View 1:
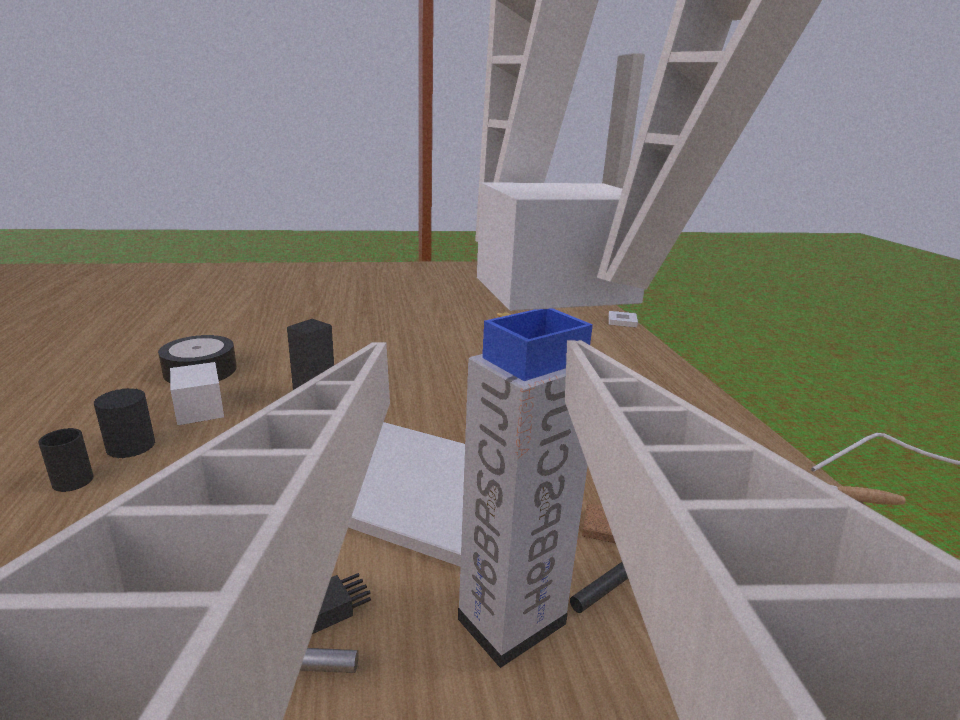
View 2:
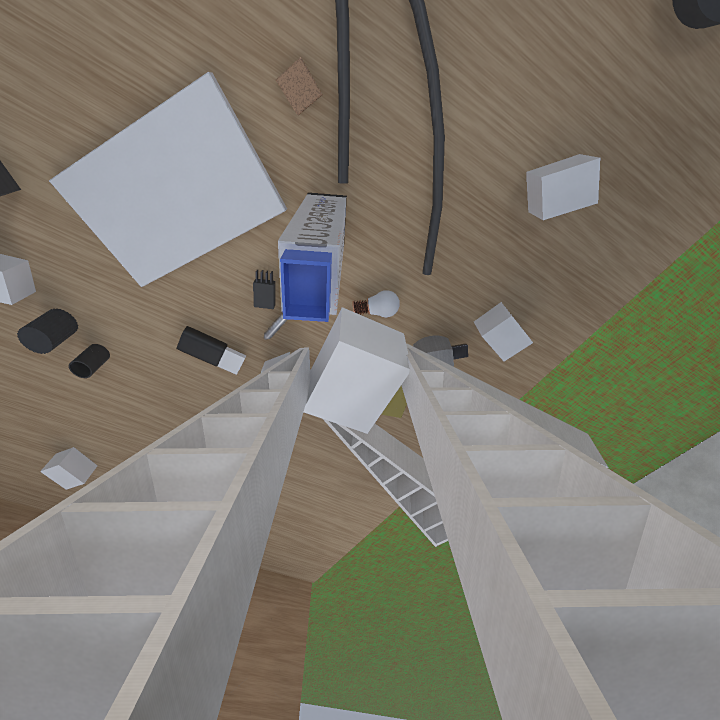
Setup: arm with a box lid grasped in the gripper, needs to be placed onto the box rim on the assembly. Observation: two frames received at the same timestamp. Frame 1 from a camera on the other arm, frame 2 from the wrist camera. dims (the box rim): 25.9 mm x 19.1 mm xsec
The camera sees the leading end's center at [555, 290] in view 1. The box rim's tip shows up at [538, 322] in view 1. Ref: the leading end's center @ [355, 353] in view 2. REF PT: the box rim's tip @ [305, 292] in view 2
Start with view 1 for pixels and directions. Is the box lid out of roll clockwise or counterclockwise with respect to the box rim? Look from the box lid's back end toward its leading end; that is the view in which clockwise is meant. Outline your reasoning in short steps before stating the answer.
Across its leading end, its midline runs from [491, 293] to [615, 287]
Matched to the box rim, that would run from [503, 301] to [600, 281]
So it's rolled about 21° clockwise
=> Clockwise
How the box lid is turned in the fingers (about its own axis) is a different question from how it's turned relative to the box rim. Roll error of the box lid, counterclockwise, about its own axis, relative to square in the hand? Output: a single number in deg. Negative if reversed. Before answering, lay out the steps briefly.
Across its leading end, its midline runs from [491, 293] to [615, 287]
Square in the fingers, that would run from [507, 302] to [596, 280]
So it's rolled about 26° clockwise
=> -26
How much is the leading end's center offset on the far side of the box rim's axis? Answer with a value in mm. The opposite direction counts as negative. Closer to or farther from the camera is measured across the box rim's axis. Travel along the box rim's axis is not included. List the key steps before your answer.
View 1: leading end at [555, 290], box rim at [538, 322]
View 2: leading end at [355, 353], box rim at [305, 292]
Let g be the gap along the axis, d the offset away from view 1's camera, and s the offset to the right in view 1
s ≈ 3.6 mm
In view 1 it looks 8.0 mm out along the axis: 0.94 g + 0.34 d = 8.0
In view 2 it looks 24.7 mm across the axis (right is positive): -0.87 d + 0.5 s = 24.7
Solving: g = 18.0 mm, d = -26.3 mm
=> -26.3
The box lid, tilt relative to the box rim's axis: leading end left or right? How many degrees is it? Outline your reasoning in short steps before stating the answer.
Leading end at [555, 290]
20 mm back along its center line: [563, 205]
If it were straight, that would be at [563, 205]
The difference has a component of 0.0 px left
At about 4.45 px/mm, that's 0.0 / 4.45 = 0.0 mm
Its back end leans asin(0.0 / 20) = 0° that way
=> 0 deg
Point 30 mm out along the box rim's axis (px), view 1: [547, 219]
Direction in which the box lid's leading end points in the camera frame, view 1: [-0.04, 0.91, 0.40]
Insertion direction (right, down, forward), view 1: [-0.04, 0.91, 0.40]
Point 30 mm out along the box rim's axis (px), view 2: [294, 329]
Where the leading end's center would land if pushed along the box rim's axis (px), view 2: [355, 330]
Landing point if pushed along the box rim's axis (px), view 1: [548, 359]
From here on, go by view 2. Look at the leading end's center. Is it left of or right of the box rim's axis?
Right
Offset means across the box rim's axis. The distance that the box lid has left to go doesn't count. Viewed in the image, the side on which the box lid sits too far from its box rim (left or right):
Right
